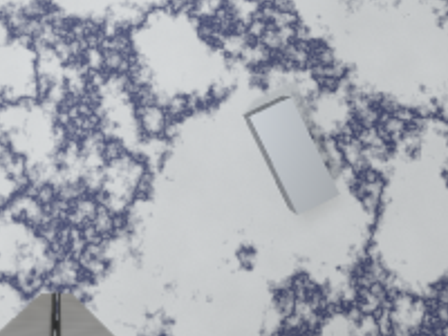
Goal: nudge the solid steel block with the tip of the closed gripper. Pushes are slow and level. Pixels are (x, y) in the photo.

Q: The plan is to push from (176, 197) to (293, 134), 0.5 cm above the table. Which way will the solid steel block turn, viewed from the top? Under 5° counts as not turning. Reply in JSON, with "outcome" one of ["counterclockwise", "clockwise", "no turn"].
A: {"outcome": "clockwise"}
